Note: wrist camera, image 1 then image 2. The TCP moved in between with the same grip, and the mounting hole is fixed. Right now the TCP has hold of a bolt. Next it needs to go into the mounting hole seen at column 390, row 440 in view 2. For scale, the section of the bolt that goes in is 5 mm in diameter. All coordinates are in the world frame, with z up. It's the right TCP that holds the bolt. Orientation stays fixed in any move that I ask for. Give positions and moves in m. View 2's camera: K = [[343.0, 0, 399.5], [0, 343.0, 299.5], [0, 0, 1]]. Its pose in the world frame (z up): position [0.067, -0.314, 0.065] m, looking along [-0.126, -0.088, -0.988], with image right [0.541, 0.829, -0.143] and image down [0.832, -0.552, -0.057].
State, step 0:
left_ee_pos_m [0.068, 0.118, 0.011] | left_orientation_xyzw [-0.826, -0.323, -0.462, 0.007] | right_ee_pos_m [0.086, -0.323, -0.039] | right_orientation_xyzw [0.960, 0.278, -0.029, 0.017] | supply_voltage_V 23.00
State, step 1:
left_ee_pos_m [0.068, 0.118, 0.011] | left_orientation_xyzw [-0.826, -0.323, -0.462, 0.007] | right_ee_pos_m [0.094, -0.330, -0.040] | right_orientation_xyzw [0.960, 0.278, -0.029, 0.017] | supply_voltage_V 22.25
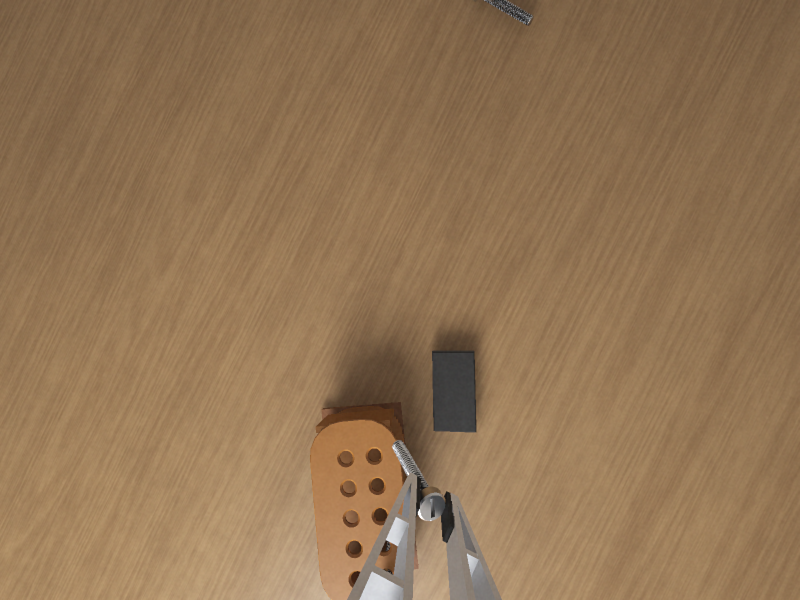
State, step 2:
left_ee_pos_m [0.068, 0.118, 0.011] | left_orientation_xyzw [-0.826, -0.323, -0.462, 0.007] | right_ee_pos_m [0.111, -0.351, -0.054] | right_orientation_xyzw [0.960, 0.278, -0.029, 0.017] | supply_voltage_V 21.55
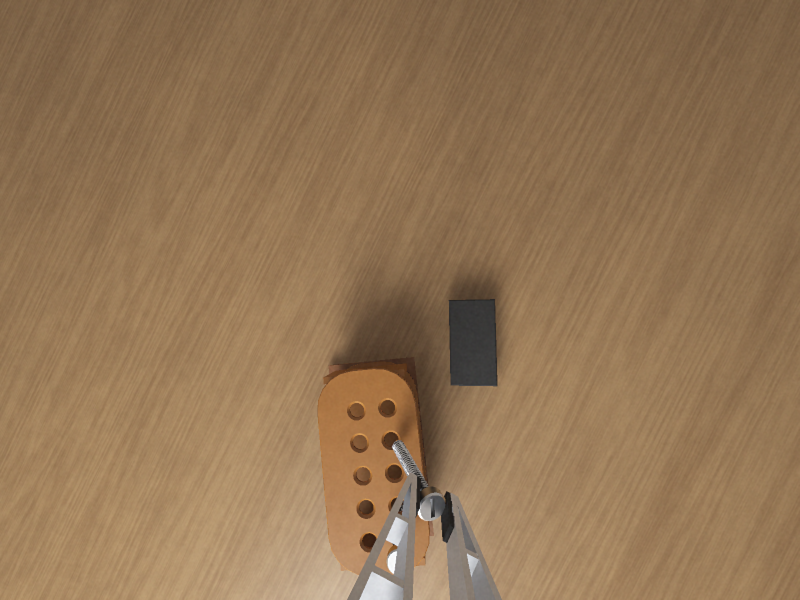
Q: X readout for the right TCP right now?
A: 0.111
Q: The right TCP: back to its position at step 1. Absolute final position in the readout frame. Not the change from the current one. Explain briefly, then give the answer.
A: Now at [0.111, -0.351, -0.054]
Move by [-0.017, 0.021, 0.014]
x: 0.111 - 0.017 = 0.094
y: -0.351 + 0.021 = -0.330
z: -0.054 + 0.014 = -0.040
Final answer: [0.094, -0.330, -0.040]
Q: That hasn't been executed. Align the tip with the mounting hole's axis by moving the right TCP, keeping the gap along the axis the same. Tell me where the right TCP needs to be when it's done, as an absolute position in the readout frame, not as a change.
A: [0.108, -0.353, -0.054]
